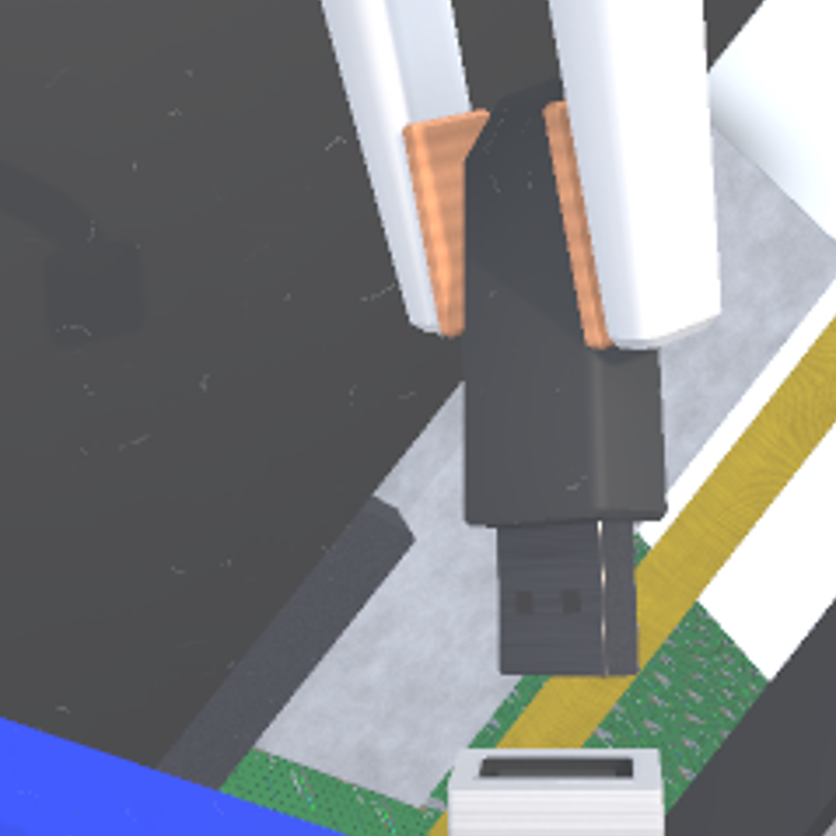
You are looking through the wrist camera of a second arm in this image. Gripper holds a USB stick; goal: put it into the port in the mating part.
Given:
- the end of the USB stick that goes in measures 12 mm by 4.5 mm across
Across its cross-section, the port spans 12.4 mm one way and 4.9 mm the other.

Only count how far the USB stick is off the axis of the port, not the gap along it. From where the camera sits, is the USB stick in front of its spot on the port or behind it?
behind

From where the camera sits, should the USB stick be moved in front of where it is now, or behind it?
in front

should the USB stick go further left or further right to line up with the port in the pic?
further left

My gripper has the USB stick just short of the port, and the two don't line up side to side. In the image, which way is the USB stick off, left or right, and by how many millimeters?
Right, 1 mm

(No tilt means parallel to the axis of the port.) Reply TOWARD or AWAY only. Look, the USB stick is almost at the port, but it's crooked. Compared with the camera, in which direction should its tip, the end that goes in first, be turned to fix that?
AWAY

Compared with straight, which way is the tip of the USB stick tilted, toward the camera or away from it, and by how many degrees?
Toward the camera, 13°

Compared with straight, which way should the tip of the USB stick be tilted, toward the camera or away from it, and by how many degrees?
Away from the camera, 13°
